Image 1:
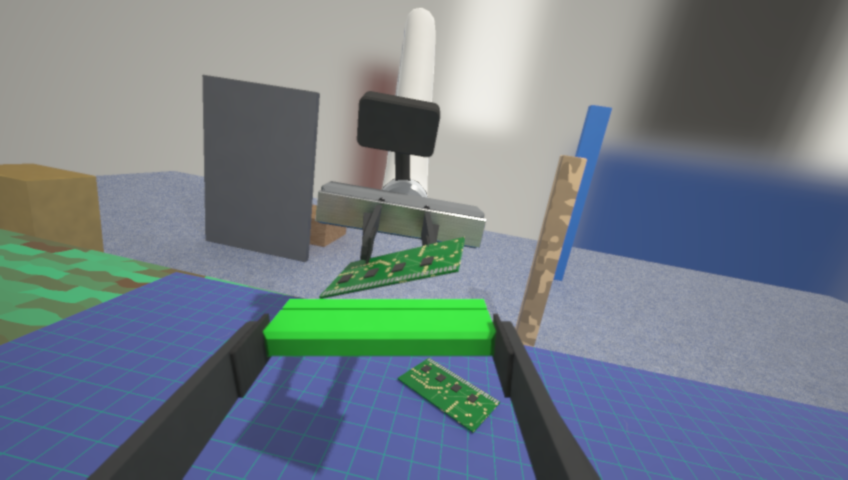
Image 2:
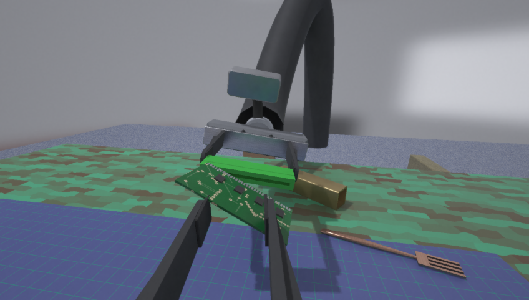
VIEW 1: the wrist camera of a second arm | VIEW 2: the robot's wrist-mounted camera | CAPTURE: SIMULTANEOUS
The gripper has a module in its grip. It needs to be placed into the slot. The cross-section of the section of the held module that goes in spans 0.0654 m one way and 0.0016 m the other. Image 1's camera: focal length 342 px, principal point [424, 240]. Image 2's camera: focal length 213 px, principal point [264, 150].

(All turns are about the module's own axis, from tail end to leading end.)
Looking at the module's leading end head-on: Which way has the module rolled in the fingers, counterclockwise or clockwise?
counterclockwise
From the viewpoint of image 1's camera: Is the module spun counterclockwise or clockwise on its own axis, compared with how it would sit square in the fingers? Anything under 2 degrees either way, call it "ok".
counterclockwise
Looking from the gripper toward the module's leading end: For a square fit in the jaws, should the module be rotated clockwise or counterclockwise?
counterclockwise
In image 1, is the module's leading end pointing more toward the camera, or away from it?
toward
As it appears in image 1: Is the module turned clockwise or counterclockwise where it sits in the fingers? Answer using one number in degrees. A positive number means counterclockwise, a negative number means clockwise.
28
